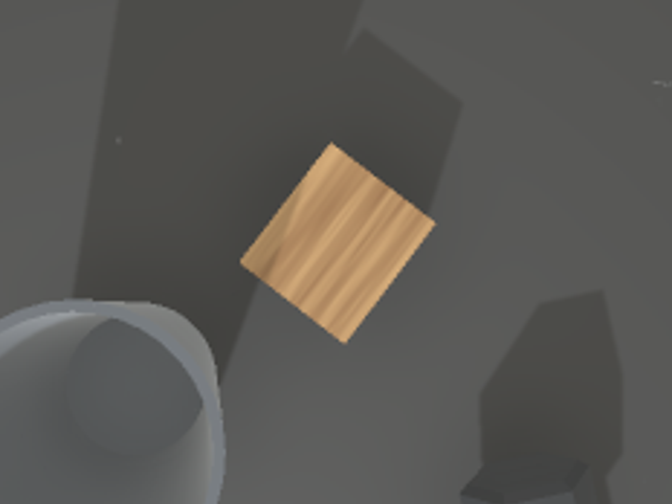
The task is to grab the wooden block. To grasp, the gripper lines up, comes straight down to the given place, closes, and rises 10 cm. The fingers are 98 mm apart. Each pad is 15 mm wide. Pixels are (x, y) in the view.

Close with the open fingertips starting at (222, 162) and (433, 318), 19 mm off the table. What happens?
It's held firmly, and lifts cleanly.
